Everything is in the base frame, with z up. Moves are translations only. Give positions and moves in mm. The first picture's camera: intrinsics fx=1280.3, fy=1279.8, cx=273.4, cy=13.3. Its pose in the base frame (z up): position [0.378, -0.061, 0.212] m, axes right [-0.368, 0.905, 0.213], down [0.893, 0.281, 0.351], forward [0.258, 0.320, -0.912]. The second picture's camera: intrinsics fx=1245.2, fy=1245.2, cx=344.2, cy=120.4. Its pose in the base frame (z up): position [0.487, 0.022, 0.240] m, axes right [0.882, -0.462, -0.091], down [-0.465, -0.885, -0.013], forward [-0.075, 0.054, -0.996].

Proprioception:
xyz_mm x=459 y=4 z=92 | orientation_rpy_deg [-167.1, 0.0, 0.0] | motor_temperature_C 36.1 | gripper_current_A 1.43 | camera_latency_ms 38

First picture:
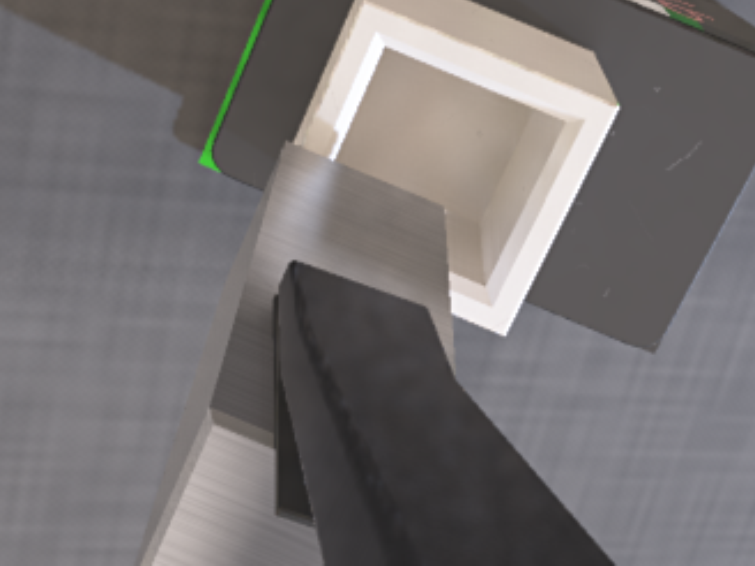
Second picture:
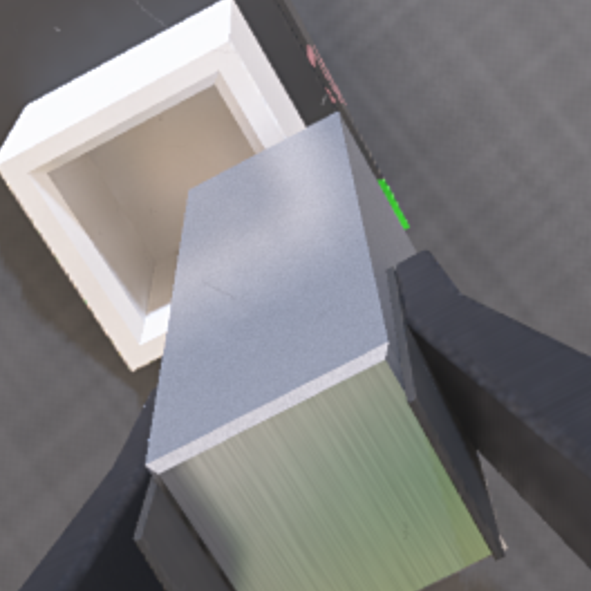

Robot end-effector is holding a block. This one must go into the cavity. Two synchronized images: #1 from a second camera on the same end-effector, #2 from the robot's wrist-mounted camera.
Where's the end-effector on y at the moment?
4 mm
